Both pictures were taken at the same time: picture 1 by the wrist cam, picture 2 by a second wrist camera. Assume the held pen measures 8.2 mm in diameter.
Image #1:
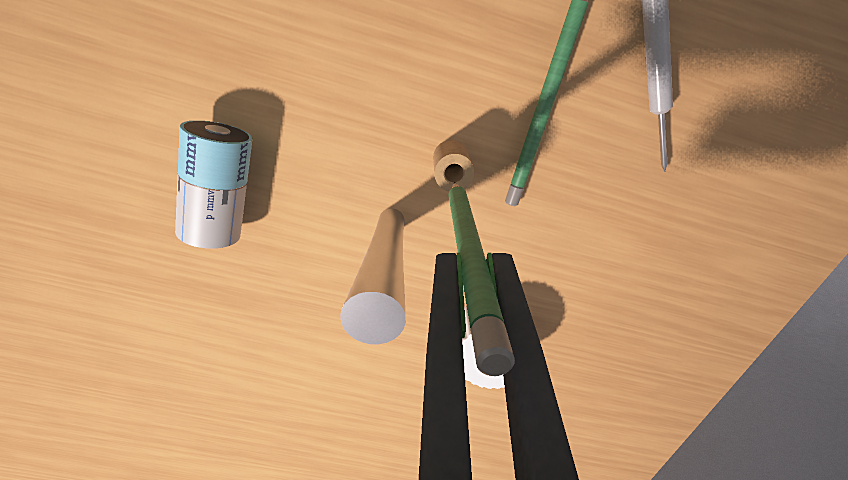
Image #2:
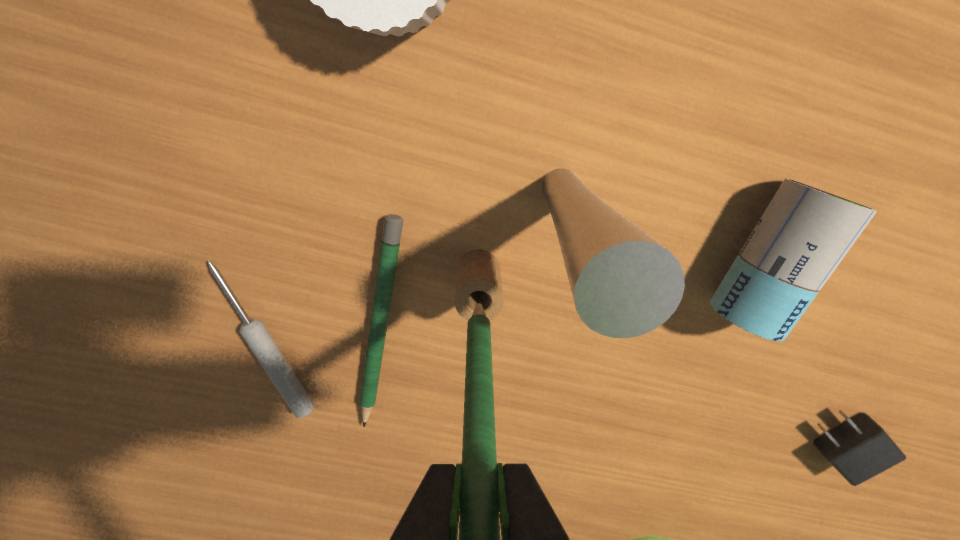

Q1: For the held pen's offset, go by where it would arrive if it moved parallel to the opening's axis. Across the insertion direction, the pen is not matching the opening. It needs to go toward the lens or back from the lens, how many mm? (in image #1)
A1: Toward the lens, 3 mm.
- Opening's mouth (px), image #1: (454, 173)
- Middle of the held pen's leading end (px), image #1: (454, 182)
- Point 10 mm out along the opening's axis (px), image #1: (455, 179)
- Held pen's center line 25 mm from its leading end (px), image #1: (458, 200)
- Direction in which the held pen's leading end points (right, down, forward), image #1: [0.00, -0.44, 0.90]
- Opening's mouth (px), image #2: (478, 302)
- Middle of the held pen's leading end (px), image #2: (478, 300)
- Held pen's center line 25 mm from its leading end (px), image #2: (478, 336)
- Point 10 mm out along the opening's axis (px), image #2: (478, 314)
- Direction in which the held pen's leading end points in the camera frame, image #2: [-0.01, -0.42, 0.91]
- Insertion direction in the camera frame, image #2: [-0.01, -0.42, 0.91]
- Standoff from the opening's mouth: 5 mm
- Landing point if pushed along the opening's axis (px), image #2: (478, 294)
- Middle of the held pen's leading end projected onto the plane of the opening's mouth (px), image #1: (454, 179)
